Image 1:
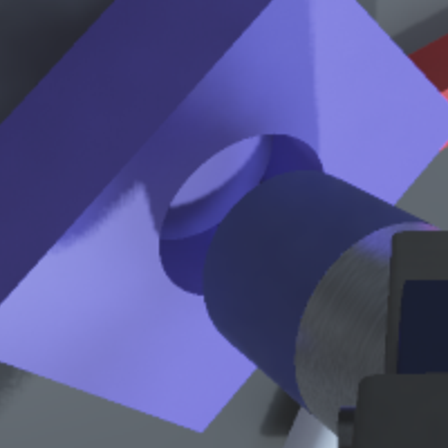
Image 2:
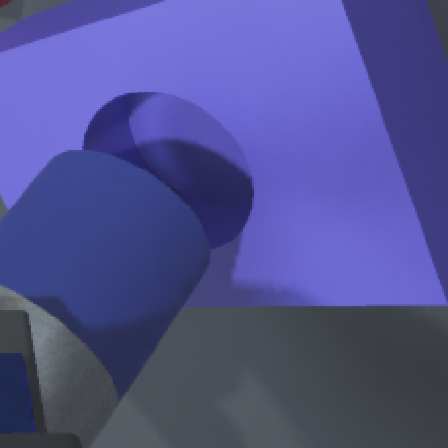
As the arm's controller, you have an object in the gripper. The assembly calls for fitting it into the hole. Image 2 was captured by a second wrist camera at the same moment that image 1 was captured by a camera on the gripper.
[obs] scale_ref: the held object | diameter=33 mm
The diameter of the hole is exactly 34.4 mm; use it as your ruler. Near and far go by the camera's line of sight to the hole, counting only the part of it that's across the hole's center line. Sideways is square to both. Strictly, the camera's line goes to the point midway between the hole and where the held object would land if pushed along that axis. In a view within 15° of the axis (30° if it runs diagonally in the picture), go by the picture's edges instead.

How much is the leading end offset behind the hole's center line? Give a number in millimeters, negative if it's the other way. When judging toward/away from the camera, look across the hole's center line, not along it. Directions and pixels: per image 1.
-0.5

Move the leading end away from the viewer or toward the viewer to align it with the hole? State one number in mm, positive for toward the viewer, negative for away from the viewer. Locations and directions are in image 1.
-0.5
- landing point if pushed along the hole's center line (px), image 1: [245, 215]
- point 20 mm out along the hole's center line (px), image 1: [306, 279]
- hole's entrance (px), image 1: [246, 216]
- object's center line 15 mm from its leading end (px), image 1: [336, 292]
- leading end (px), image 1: [290, 262]
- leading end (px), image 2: [123, 217]

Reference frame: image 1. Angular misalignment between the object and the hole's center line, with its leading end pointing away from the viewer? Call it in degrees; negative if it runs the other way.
15

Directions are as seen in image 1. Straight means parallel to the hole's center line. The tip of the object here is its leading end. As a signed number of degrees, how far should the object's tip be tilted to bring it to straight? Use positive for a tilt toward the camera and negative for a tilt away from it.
+15°
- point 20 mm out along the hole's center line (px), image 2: [110, 228]
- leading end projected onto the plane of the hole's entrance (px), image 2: [163, 177]
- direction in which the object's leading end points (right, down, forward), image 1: [-0.61, -0.18, 0.77]
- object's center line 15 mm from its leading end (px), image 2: [78, 278]
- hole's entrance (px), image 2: [162, 174]
